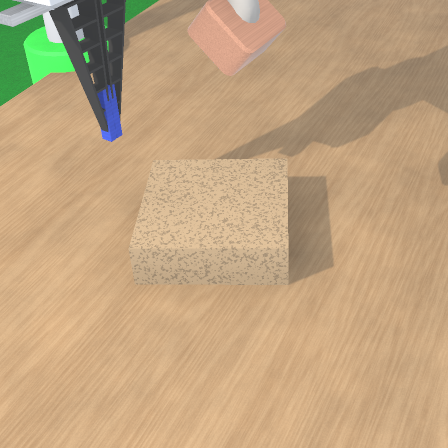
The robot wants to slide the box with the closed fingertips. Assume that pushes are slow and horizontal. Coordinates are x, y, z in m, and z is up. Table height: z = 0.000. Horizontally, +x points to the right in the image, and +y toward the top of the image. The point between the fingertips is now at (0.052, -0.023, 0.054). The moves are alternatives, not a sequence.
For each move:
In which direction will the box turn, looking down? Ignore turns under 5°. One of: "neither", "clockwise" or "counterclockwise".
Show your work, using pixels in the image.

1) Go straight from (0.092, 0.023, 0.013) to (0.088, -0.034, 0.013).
Center of mass: (215, 217)
Path: (181, 152) to (171, 195)
Looking along the push, its line passes 0.033 m right of the center of mass.
Pushing on the right turns it counterclockwise.
Answer: counterclockwise

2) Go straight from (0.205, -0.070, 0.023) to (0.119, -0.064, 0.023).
Center of mass: (215, 217)
Path: (349, 204) to (213, 205)
Looking along the push, its line passes 0.001 m right of the center of mass.
That leaves almost no lever to turn it.
Answer: neither

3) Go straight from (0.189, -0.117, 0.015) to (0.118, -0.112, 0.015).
Center of mass: (215, 217)
Path: (333, 263) to (212, 263)
Looking along the push, its line passes 0.047 m left of the center of mass.
Pushing on the left turns it clockwise.
Answer: clockwise

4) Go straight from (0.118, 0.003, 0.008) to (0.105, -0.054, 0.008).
Center of mass: (215, 217)
Path: (215, 169) to (194, 216)
Looking along the push, its line passes 0.017 m right of the center of mass.
Pushing on the right turns it counterclockwise.
Answer: counterclockwise

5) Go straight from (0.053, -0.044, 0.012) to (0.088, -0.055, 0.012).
Center of mass: (215, 217)
Path: (119, 206) to (169, 213)
The line of the push goes through the center of mass.
That leaves almost no lever to turn it.
Answer: neither
